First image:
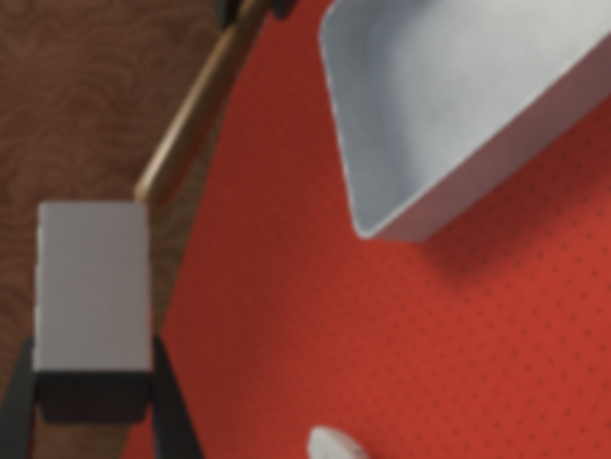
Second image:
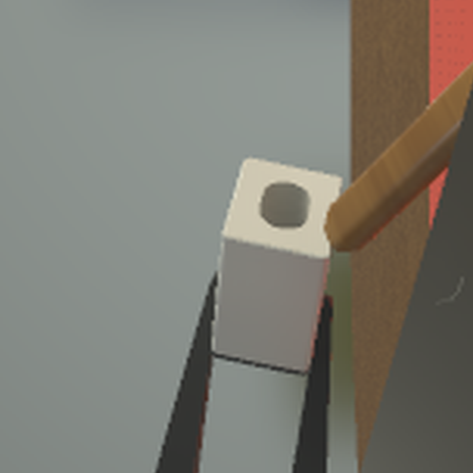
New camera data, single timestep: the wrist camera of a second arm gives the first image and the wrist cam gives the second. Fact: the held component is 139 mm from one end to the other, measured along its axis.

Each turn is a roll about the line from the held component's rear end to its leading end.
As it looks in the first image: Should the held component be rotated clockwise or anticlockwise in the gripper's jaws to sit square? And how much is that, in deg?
anticlockwise, 34°

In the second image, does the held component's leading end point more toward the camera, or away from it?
away

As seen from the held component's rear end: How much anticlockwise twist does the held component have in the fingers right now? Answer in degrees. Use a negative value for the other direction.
34

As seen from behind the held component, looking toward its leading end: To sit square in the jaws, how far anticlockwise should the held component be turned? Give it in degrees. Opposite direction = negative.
-34

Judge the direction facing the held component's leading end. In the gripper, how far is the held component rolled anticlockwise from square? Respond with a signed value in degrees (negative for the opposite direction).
-34
